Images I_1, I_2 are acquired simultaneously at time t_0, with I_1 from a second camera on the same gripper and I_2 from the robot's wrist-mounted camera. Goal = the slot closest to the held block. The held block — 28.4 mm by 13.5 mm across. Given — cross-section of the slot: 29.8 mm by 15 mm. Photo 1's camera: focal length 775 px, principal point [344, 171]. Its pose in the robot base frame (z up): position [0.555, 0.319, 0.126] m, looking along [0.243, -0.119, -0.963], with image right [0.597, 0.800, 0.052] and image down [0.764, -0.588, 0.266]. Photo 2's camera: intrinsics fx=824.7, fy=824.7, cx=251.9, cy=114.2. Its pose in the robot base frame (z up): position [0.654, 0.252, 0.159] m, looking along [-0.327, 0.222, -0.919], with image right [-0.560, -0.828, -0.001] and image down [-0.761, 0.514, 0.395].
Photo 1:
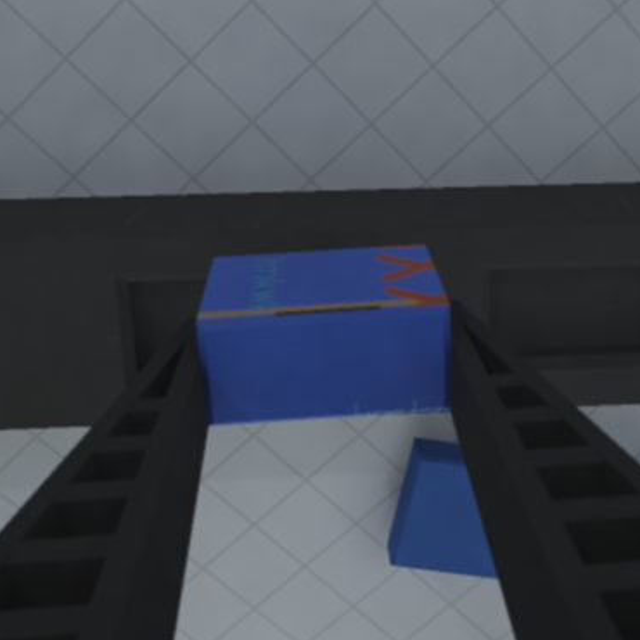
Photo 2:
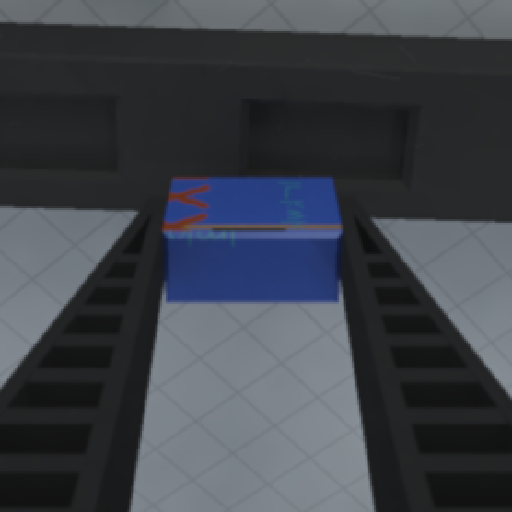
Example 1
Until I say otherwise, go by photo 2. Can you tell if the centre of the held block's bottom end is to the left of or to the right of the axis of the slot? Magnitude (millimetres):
14.9 mm left
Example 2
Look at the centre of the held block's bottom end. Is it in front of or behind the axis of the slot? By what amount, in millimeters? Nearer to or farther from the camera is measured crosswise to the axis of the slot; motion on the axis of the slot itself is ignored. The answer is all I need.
7.1 mm behind
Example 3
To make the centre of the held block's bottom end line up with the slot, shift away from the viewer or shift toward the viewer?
Toward
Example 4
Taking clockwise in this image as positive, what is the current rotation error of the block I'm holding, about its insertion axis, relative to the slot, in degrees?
-2°
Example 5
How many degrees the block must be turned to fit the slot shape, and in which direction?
2° clockwise
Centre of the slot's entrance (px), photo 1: [230, 328]
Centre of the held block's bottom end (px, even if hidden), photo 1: [322, 294]
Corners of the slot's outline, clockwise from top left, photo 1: [126, 285], [328, 279], [330, 369], [134, 377]
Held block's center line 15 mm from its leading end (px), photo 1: [325, 348]
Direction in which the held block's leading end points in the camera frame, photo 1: [-0.05, -0.28, 0.96]
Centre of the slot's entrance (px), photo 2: [327, 146]
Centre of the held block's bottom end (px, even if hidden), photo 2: [252, 208]
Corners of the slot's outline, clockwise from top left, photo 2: [249, 107], [411, 112], [402, 184], [246, 179]
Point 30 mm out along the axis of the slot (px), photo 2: [343, 230]
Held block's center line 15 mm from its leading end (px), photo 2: [252, 253]
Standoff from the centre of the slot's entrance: 8.4 mm
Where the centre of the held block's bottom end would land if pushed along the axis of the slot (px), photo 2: [252, 186]
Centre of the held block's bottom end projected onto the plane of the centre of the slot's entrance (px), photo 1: [321, 270]
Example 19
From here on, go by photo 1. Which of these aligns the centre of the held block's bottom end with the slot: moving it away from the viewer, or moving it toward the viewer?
Away
